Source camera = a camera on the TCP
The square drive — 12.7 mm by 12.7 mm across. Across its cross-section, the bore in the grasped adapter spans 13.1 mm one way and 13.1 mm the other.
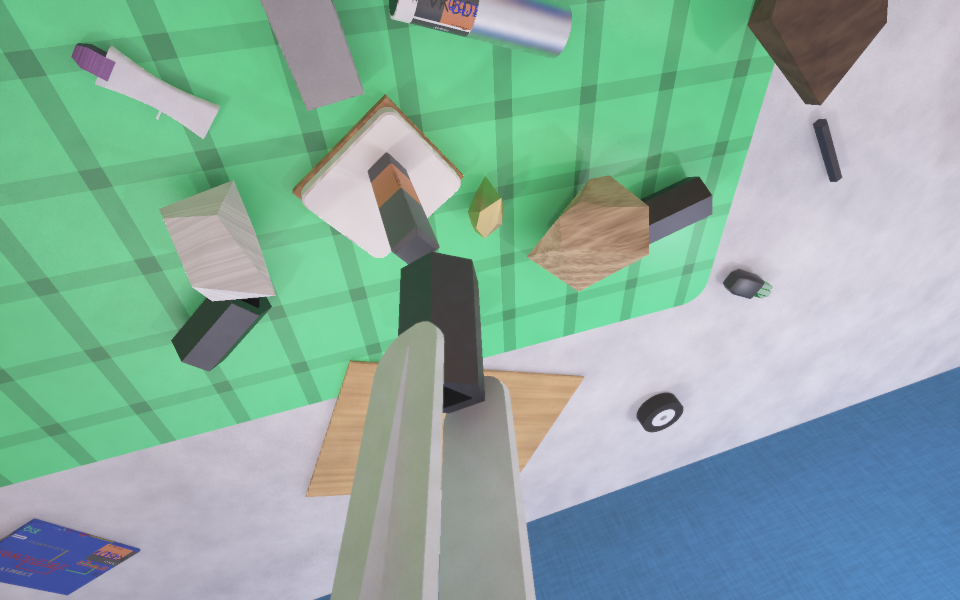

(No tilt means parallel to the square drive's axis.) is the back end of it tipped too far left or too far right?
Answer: left
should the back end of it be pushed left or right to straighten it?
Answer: right
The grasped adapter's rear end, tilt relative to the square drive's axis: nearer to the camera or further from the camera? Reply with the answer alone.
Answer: further
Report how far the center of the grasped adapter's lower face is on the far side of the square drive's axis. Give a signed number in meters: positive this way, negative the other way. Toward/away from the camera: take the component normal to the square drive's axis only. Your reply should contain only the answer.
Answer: 0.0033
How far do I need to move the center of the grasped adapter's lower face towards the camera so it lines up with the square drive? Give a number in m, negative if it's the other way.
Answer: 0.0033
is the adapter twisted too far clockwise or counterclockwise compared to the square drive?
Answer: counterclockwise
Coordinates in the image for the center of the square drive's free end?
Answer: [416, 251]
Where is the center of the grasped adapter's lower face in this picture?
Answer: [440, 275]
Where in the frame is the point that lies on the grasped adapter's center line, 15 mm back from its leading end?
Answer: [441, 314]
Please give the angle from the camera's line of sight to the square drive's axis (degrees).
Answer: 35°
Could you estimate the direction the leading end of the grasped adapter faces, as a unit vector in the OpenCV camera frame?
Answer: [-0.05, -0.85, 0.53]
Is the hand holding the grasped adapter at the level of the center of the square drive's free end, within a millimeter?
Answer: no
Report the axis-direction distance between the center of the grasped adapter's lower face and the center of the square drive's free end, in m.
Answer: 0.0131 m
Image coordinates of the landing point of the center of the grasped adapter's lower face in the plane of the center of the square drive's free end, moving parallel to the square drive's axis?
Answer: [431, 253]
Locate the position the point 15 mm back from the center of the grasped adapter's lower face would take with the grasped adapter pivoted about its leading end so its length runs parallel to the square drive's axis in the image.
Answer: [451, 302]
